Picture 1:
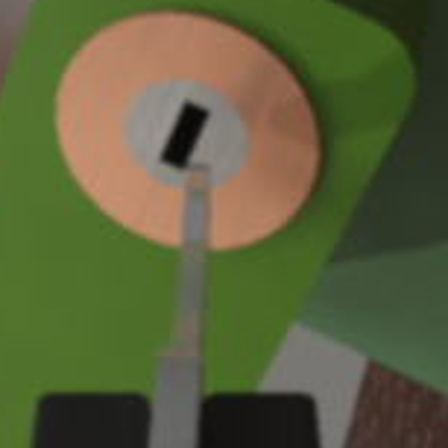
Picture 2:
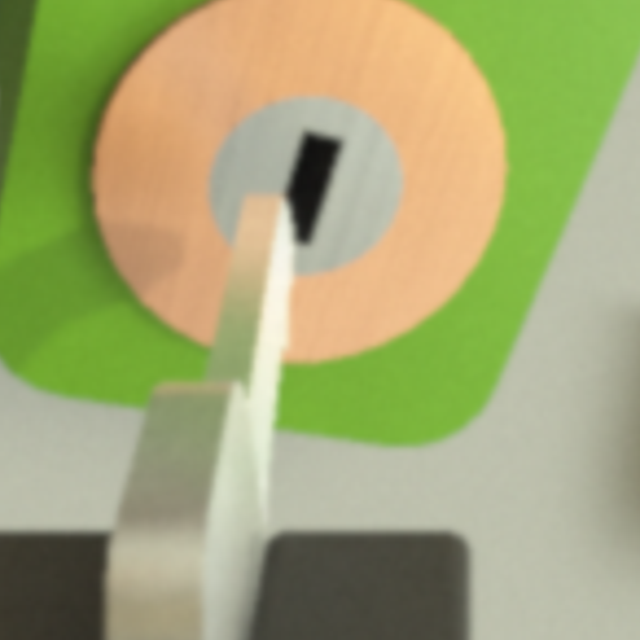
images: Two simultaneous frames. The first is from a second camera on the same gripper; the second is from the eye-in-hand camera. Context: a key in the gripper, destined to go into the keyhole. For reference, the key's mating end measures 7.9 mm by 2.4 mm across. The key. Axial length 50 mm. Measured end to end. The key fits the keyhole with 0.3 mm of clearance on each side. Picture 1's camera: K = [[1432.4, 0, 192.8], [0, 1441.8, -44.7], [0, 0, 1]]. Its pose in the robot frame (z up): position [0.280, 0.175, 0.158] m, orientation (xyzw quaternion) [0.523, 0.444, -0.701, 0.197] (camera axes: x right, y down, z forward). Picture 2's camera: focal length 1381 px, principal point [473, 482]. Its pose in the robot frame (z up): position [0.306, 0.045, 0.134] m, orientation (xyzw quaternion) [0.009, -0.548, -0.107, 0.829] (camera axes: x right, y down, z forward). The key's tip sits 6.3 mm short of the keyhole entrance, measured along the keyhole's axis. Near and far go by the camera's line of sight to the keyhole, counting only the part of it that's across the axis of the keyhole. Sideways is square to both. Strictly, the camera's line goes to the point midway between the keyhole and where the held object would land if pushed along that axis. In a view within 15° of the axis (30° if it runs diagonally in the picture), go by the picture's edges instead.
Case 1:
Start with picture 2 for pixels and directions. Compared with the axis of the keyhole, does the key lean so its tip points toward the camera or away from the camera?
Away

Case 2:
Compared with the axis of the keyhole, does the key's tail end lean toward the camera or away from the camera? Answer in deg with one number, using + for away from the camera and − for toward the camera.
-6.4

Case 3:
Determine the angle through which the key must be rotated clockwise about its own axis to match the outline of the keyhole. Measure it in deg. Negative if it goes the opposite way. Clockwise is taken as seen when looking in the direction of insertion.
20.8

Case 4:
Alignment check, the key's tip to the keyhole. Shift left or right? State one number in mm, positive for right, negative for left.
3.1

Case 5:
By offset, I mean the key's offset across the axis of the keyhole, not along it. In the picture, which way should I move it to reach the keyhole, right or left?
right

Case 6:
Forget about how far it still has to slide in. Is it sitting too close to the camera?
Yes

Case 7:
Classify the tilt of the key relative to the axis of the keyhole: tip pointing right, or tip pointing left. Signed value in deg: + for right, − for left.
10.3
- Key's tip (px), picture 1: [199, 173]
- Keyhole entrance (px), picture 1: [184, 135]
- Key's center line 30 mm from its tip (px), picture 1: [184, 390]
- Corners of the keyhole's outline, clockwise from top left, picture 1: [185, 98], [211, 111], [184, 171], [158, 159]
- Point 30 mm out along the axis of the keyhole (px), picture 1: [101, 308]
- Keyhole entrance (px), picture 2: [307, 189]
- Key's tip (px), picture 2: [273, 232]
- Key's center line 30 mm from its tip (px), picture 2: [229, 487]
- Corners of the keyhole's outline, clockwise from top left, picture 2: [303, 128], [345, 139], [310, 246], [270, 237]
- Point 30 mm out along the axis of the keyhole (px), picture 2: [390, 435]
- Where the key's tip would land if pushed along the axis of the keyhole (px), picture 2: [261, 190]
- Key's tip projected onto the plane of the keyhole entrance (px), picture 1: [213, 142]
